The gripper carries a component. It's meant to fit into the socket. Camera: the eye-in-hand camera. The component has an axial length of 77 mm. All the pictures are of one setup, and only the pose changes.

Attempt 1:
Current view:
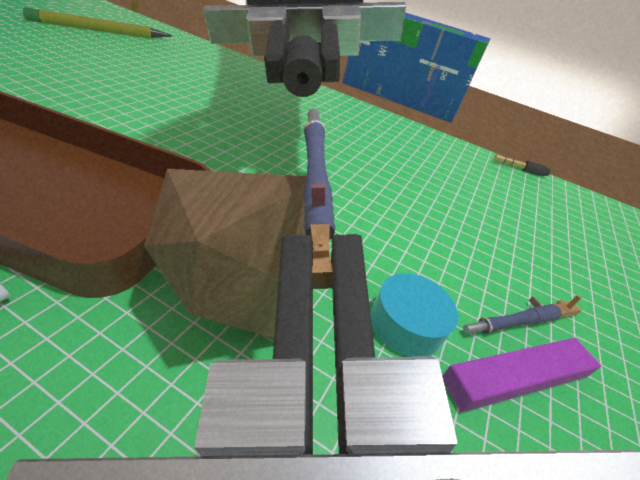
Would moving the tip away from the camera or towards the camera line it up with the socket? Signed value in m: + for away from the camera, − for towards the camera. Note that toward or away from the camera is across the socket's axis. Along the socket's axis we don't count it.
-0.004
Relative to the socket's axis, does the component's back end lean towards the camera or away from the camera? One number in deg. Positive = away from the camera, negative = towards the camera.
-0.2
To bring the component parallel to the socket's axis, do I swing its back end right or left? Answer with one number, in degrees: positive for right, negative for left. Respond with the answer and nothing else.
-1.7
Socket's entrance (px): (302, 78)
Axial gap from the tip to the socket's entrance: 0.020 m

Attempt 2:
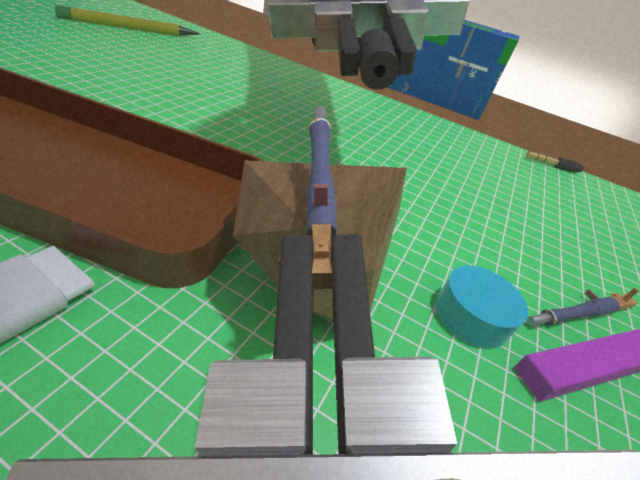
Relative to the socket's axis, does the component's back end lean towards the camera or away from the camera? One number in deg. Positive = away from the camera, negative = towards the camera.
0.8
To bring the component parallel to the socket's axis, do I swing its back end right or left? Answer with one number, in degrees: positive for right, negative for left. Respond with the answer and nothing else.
0.2
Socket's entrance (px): (379, 71)
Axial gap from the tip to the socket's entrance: 0.024 m
